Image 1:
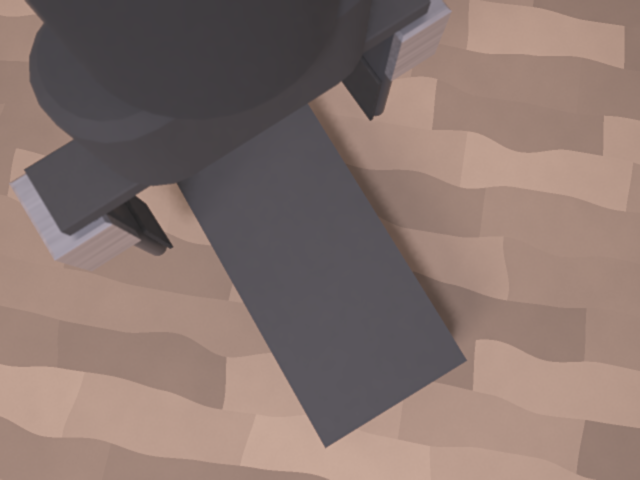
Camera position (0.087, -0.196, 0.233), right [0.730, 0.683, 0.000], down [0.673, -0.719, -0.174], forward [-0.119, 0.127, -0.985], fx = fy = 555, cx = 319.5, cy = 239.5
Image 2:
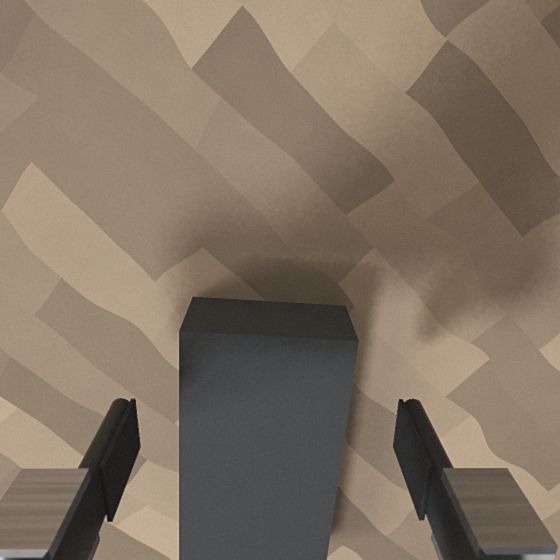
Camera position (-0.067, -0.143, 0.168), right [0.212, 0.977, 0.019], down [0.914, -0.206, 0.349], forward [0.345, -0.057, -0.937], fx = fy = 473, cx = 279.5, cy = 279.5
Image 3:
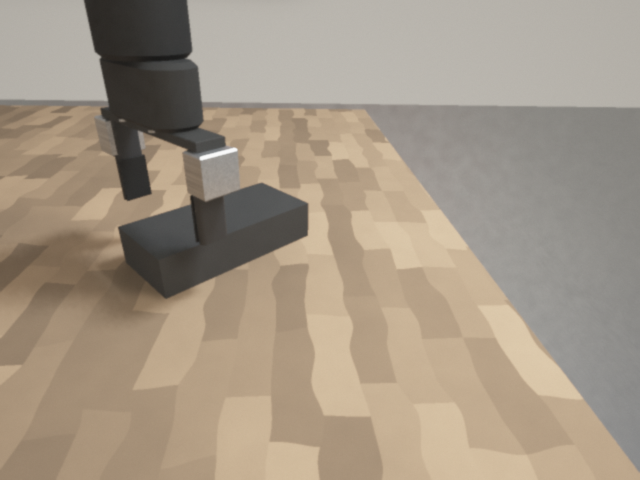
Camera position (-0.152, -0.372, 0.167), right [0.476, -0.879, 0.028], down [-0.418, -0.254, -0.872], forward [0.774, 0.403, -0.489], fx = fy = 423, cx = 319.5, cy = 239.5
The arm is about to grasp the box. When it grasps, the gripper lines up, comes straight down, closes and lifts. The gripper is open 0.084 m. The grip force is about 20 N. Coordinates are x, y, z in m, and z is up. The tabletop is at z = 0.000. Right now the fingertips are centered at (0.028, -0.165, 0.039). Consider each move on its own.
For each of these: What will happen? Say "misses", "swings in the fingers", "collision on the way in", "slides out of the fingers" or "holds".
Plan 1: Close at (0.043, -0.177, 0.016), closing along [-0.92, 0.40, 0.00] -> collision on the way in
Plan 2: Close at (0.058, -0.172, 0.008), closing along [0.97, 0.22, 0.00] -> collision on the way in
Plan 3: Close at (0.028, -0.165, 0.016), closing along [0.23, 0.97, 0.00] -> holds
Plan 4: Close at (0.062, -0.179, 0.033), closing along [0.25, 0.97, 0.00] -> misses
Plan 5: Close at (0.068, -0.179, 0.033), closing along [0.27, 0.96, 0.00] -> misses
